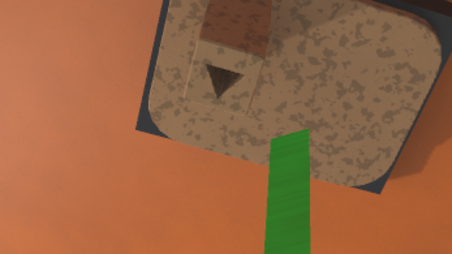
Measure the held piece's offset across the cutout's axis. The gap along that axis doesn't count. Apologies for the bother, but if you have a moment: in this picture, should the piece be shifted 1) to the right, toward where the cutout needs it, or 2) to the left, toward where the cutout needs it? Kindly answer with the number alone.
2
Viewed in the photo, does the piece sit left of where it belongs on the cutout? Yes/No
No
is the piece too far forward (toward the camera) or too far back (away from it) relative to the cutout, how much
too far back, 3.3 mm
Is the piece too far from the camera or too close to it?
Too far from the camera, by 3.3 mm.
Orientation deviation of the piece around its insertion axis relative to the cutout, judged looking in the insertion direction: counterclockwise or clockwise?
counterclockwise
